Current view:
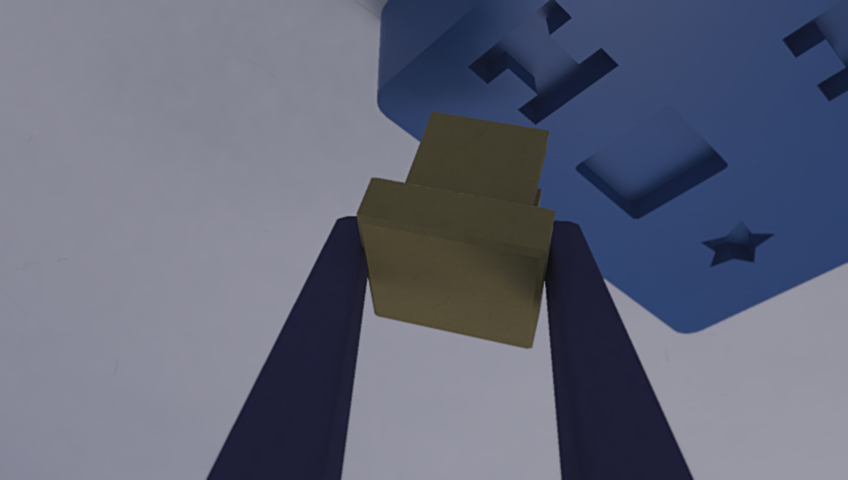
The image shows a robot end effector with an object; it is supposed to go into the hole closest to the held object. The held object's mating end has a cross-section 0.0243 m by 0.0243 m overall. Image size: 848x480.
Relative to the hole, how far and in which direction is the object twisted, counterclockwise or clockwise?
It's twisted 44° clockwise.

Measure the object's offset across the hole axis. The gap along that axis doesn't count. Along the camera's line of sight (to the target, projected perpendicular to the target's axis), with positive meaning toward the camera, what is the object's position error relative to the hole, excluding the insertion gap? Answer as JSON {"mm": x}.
{"mm": -3.2}

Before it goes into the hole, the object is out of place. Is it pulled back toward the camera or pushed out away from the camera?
Pushed out

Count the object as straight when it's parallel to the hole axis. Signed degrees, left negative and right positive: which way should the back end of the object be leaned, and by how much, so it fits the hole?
+17°

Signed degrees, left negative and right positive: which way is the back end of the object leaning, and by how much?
-17°

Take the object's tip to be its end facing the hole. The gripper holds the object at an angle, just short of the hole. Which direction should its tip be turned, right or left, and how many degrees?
Left, 17 degrees

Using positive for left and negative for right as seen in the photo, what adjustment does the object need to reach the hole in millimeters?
-15.2 mm

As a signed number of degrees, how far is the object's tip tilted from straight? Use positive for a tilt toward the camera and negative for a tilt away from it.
+2°
